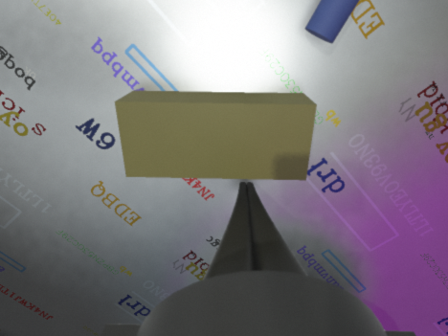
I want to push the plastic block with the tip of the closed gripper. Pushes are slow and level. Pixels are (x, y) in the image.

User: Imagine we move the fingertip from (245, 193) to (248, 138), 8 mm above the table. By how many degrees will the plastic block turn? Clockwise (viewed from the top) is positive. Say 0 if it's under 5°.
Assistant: -26

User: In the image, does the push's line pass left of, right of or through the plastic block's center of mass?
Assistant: Right of it

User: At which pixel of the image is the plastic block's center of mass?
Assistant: (216, 133)
